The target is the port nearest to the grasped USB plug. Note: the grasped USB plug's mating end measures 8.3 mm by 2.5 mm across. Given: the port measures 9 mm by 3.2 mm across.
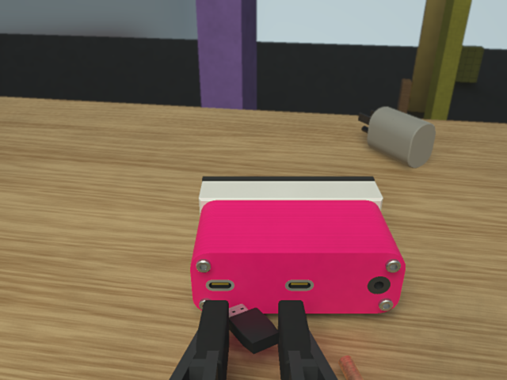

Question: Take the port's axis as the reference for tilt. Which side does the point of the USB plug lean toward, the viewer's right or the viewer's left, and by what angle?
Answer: The viewer's left, 29°
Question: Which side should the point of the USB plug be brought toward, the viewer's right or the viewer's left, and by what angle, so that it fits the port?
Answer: The viewer's right, 29°
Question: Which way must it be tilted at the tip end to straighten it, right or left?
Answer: right
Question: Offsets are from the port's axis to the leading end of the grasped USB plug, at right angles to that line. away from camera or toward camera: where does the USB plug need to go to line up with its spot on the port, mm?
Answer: toward camera, 5.5 mm
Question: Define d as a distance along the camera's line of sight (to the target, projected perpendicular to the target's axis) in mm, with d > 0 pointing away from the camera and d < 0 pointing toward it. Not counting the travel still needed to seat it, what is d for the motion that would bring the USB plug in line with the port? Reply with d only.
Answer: -5.5
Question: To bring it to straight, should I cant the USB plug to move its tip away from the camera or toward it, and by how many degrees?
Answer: Tip toward the camera, 12°
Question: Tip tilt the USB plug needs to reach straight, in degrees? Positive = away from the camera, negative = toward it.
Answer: -12°
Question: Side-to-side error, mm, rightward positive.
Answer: 6.2 mm
